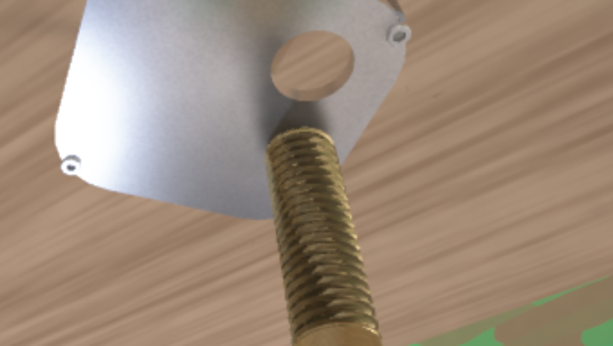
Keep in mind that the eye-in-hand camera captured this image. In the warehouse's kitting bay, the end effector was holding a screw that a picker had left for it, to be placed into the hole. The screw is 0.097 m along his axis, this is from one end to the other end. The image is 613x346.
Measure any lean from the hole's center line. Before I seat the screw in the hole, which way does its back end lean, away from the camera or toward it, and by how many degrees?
Away from the camera, by 5 degrees.
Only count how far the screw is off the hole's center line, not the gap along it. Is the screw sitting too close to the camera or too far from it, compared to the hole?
Too far
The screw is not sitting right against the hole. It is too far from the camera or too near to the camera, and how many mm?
Too far from the camera, by 20 mm.
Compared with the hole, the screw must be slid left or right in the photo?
Right
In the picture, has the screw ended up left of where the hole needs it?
Yes
